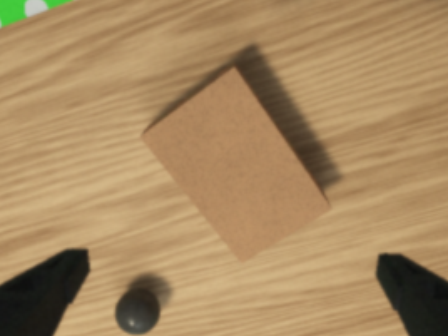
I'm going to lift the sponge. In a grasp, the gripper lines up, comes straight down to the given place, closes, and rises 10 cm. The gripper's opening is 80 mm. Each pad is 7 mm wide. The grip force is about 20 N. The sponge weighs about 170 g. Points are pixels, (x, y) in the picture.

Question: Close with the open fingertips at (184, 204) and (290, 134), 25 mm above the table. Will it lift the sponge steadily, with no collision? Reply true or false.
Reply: true
